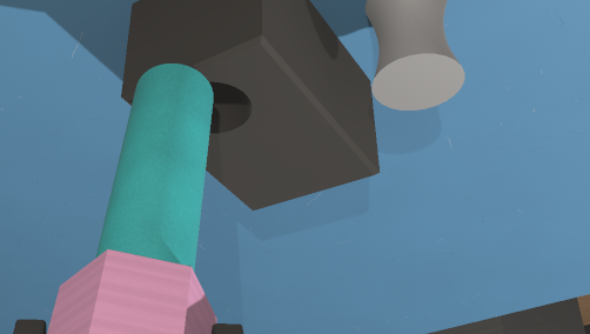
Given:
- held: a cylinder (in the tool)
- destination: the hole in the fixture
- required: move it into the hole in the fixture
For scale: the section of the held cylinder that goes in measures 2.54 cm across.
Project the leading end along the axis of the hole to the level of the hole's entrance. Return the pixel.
[175, 82]
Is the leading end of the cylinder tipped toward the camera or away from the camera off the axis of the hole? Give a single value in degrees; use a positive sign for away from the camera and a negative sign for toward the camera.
14
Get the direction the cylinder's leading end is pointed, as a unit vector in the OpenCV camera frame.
[0.15, -0.69, 0.71]
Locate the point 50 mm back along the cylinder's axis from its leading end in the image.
[156, 199]
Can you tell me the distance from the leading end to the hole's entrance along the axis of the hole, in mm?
4.1 mm
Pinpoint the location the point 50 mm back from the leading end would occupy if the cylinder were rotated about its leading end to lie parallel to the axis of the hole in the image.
[165, 226]
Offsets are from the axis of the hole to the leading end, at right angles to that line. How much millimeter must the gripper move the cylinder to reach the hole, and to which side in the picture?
12.1 mm to the right
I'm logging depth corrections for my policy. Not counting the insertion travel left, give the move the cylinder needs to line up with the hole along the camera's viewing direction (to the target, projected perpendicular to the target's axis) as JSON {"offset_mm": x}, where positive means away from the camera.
{"offset_mm": 12.8}
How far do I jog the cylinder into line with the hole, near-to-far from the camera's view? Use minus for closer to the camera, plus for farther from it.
+12.8 mm
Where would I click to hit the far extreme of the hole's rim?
[208, 133]
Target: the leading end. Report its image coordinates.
[174, 92]
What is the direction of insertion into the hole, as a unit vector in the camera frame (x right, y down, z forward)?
[0.09, -0.85, 0.53]
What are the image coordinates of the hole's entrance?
[210, 108]
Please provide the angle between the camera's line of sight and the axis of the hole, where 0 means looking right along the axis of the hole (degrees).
52 deg
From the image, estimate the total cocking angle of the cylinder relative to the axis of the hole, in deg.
14 deg
